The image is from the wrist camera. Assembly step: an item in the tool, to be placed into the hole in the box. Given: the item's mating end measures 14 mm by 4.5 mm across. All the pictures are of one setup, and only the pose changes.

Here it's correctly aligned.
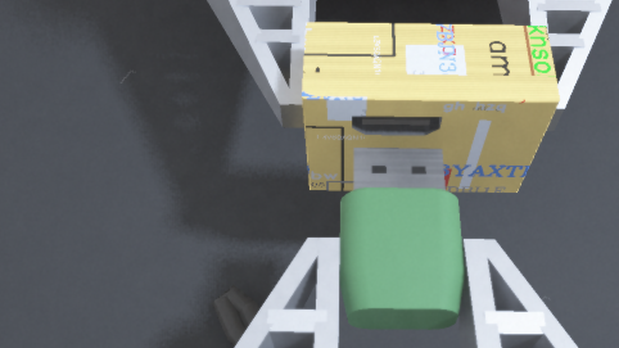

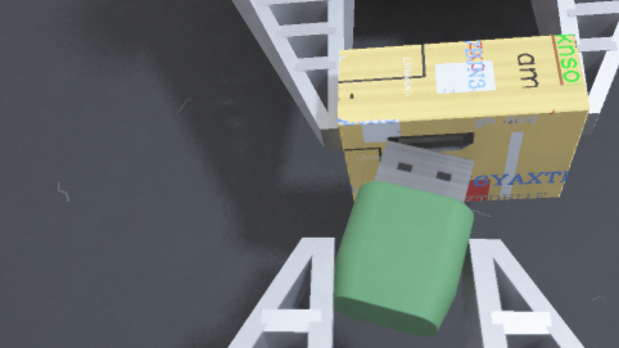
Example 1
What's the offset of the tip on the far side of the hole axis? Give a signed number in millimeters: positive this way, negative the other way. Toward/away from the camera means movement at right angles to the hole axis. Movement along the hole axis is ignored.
-5.4

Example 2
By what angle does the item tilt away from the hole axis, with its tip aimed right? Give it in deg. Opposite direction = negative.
16

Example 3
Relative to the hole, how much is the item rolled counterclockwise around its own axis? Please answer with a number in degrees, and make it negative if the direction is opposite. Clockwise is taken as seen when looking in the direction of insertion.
-4
